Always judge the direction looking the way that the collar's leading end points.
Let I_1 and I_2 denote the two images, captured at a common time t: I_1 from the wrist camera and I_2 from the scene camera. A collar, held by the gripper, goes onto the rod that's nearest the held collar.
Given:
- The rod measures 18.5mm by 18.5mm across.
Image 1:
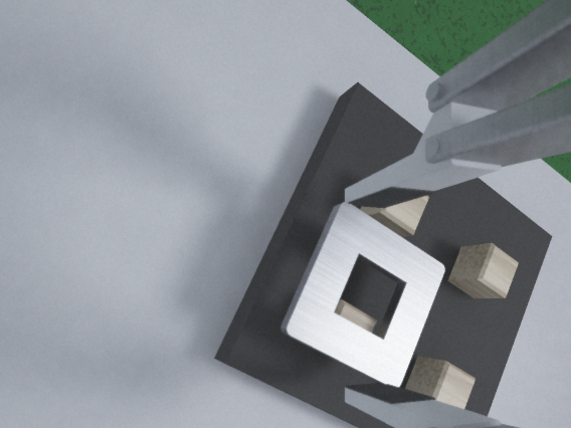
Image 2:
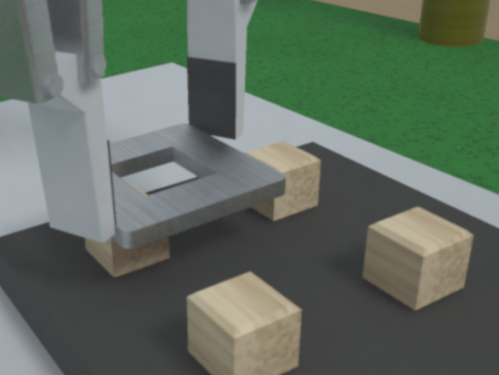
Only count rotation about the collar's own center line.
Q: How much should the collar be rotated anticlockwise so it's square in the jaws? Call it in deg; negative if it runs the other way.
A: 26
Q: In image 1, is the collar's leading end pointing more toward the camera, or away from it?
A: away
